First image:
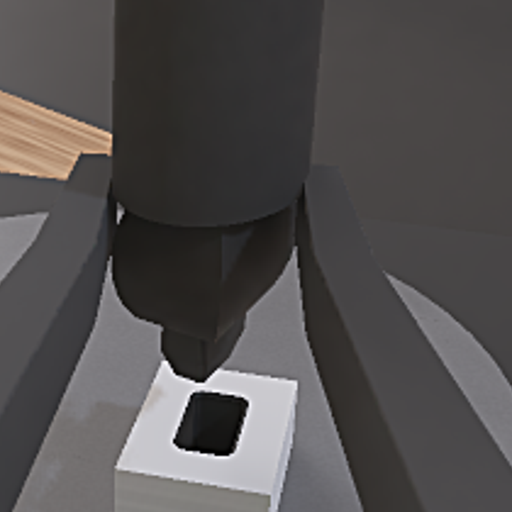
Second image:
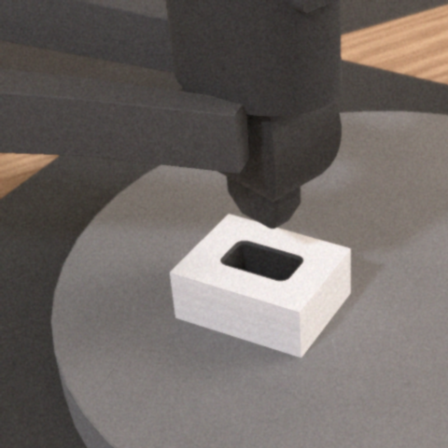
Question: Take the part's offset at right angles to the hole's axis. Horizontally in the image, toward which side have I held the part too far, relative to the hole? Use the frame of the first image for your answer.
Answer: The left.
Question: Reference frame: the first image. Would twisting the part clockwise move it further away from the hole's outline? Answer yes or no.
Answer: Yes
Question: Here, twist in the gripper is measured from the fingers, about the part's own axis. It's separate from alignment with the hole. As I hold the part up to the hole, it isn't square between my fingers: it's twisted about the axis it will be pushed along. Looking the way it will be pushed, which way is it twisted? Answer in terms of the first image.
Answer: Clockwise
